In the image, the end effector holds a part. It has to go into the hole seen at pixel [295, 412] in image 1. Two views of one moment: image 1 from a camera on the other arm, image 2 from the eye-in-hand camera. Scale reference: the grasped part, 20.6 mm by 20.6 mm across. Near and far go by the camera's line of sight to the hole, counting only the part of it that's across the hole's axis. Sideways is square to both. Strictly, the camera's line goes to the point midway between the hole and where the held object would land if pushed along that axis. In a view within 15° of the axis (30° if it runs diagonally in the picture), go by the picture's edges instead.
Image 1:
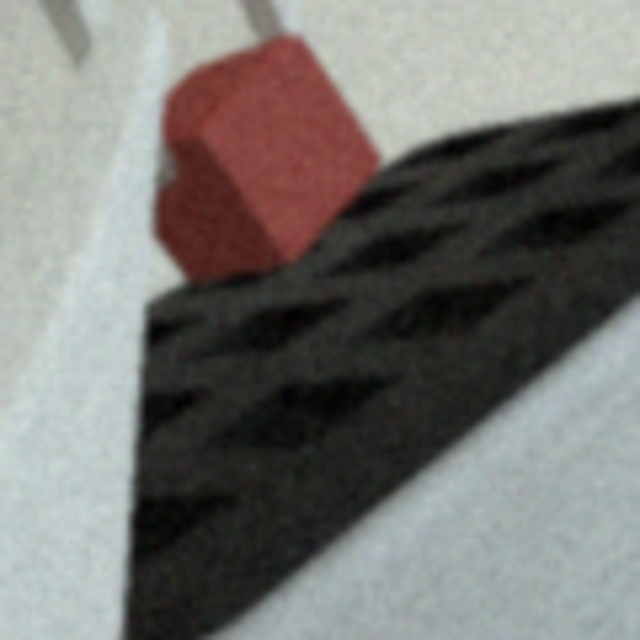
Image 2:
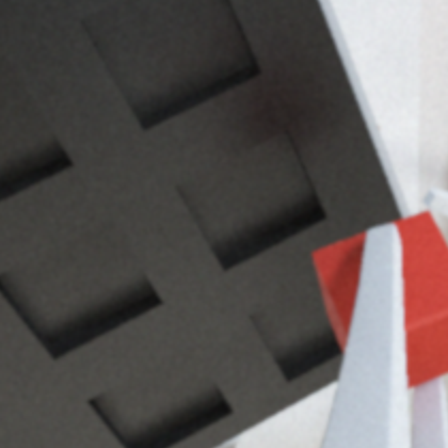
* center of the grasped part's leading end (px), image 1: [287, 225]
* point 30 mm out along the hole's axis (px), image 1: [221, 203]
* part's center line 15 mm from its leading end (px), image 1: [219, 127]
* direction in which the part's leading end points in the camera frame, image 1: [0.54, 0.76, 0.36]
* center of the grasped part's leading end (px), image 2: [375, 262]
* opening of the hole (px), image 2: [255, 203]
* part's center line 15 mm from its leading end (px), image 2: [408, 332]
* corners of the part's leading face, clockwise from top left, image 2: [315, 250], [423, 210], [429, 272], [330, 309]
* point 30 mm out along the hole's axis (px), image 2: [307, 296]
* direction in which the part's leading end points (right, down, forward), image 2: [-0.39, -0.74, 0.55]
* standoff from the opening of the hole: 26.7 mm
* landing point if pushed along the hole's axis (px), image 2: [323, 184]
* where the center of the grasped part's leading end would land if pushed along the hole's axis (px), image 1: [354, 419]
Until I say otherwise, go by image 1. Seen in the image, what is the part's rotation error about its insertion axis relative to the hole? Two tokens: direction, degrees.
clockwise 6.1
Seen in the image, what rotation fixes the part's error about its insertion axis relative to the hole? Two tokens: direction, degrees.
anticlockwise 6.1
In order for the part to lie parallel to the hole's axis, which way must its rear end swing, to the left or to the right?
right
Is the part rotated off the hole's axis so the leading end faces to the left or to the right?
right
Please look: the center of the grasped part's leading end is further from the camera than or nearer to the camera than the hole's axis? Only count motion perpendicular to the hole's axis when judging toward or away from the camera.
nearer
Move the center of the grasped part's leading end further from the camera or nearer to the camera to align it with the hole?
further
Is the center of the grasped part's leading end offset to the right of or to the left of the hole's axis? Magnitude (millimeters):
7.0 mm right
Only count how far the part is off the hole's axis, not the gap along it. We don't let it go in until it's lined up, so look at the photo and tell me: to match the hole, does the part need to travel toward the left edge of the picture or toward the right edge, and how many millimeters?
Toward the left edge, 7.0 mm
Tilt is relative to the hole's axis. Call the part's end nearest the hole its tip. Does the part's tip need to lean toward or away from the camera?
It needs to lean toward the camera.
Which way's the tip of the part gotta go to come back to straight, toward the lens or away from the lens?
Toward
